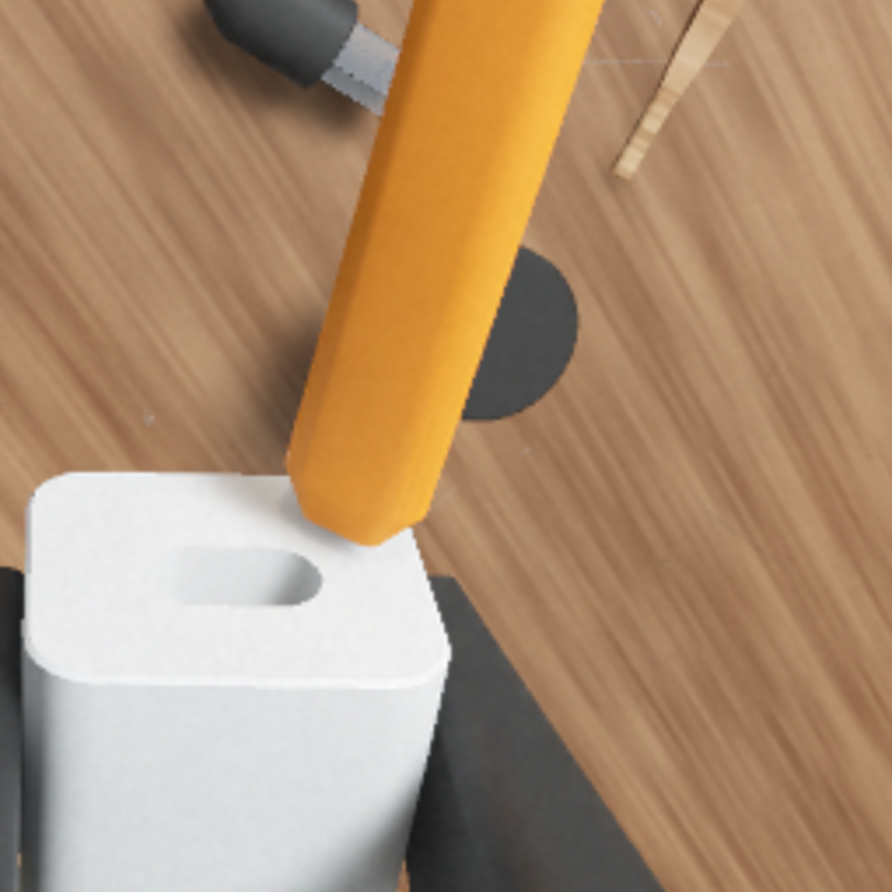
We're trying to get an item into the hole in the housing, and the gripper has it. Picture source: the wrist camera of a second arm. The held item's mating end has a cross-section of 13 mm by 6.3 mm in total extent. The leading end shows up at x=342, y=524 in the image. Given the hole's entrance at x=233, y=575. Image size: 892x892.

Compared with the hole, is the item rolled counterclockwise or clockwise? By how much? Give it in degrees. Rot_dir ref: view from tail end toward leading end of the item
36° clockwise

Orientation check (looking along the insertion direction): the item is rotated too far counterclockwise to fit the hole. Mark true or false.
False

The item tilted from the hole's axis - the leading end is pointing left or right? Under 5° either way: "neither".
left

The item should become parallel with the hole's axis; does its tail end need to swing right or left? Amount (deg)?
7° left

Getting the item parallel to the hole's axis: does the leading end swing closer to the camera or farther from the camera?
farther

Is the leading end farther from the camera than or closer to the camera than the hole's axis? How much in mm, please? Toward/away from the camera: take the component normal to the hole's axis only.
7 mm farther

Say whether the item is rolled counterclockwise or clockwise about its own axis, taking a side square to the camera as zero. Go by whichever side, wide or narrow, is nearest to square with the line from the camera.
clockwise

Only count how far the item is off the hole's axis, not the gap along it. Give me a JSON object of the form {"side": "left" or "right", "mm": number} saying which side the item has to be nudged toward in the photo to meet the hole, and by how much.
{"side": "left", "mm": 9}

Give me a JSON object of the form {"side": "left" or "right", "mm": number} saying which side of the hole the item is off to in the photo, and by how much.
{"side": "right", "mm": 9}

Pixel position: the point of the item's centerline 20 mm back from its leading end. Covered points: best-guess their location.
x=407, y=316

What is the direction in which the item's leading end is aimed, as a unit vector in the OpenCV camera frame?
[-0.17, 0.83, 0.53]

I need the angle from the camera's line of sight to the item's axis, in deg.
60

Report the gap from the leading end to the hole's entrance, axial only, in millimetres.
2

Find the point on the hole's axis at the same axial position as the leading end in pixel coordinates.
x=236, y=554

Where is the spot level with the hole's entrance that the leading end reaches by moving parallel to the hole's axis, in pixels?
x=339, y=546

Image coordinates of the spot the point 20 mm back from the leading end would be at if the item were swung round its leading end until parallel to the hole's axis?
x=375, y=317
